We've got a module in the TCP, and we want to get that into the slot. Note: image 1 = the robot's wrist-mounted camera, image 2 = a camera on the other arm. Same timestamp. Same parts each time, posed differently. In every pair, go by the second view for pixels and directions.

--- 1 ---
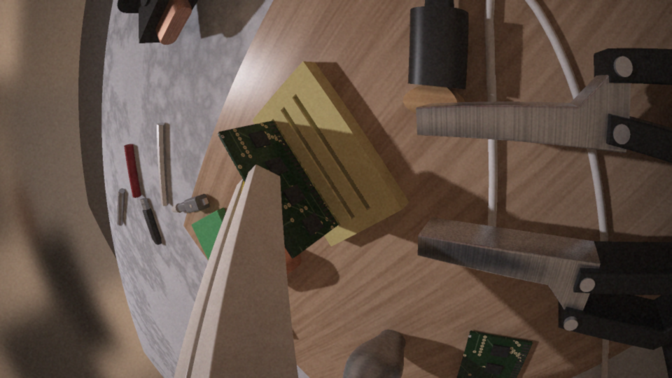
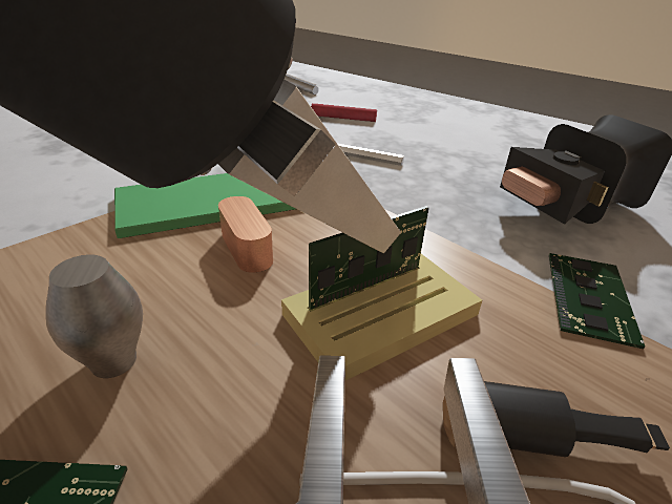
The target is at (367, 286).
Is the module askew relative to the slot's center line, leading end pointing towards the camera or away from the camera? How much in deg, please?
0°
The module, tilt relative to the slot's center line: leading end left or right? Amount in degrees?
0°
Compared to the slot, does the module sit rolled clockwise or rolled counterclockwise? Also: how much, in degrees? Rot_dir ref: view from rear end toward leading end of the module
0°
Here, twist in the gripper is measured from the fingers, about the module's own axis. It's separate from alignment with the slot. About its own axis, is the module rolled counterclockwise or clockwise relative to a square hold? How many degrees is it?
0°
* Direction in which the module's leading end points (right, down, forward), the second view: [-0.04, 0.81, 0.58]
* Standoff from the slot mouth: 0 mm

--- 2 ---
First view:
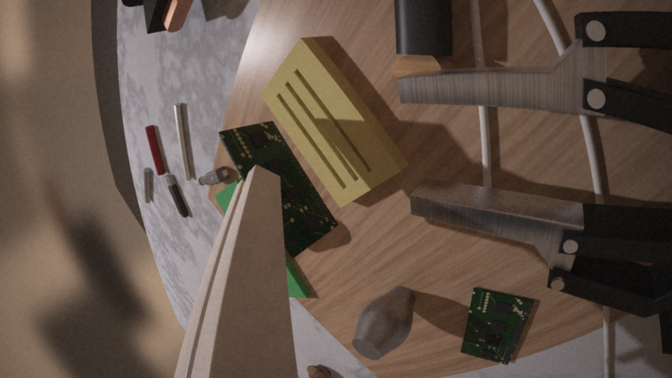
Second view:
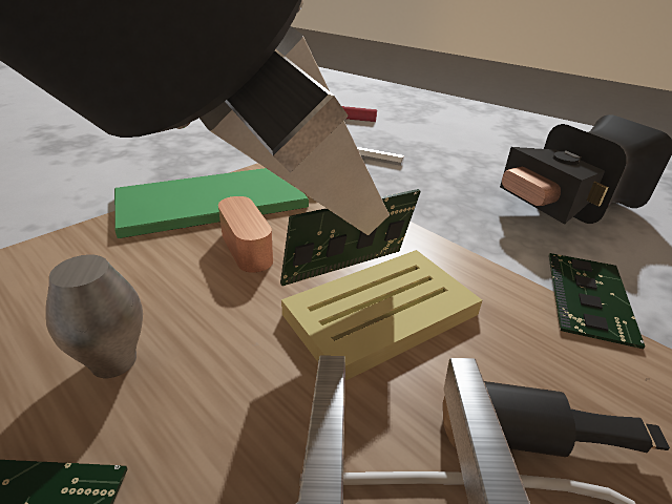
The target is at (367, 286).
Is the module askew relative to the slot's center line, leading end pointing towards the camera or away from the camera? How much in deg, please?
4° away
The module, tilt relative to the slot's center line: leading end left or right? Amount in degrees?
8° left
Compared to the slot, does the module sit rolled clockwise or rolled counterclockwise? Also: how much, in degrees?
0°
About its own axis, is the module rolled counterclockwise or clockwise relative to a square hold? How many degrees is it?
0°
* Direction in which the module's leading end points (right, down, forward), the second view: [-0.18, 0.75, 0.64]
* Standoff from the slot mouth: 14 mm

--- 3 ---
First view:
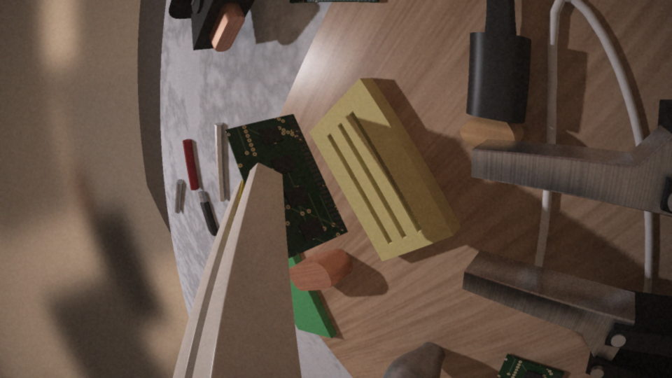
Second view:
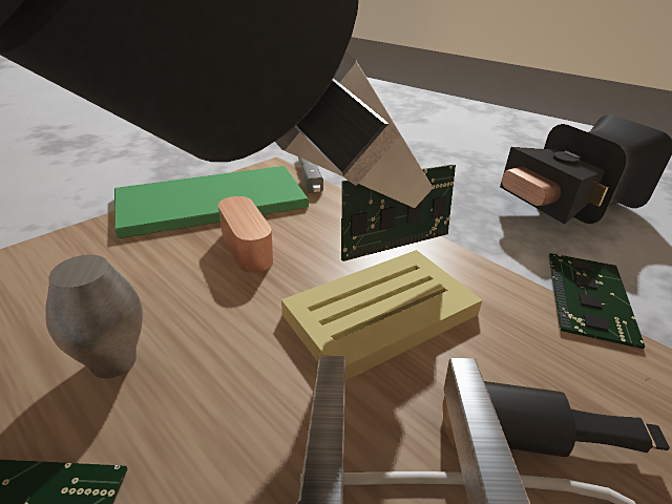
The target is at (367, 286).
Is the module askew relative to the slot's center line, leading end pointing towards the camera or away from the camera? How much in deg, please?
12° towards
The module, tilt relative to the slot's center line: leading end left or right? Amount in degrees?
4° right
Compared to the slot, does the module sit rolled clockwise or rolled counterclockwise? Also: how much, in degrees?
0°
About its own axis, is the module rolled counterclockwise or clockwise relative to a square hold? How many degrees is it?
2° clockwise
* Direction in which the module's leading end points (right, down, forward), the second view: [-0.01, 0.92, 0.39]
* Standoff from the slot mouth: 17 mm
